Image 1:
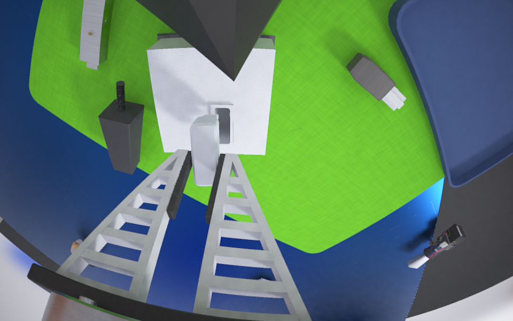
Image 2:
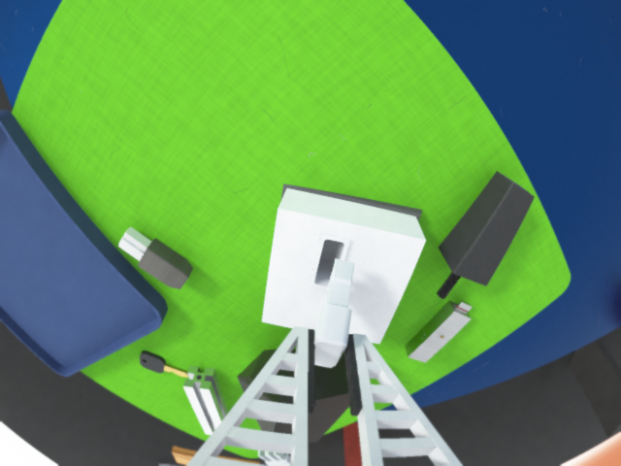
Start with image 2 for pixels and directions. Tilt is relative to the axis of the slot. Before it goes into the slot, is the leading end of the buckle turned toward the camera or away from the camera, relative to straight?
toward

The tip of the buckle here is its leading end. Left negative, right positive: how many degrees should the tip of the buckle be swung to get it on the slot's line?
-6°

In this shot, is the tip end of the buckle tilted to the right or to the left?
It's tilted to the right.

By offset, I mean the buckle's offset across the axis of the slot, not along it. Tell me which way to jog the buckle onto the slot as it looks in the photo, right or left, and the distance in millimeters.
Left, 5 millimeters

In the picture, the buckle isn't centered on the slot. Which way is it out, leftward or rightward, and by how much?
Rightward, 5 mm

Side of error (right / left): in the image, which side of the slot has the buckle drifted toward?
Right

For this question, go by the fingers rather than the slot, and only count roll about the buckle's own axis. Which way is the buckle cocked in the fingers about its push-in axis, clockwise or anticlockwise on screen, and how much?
anticlockwise, 4°
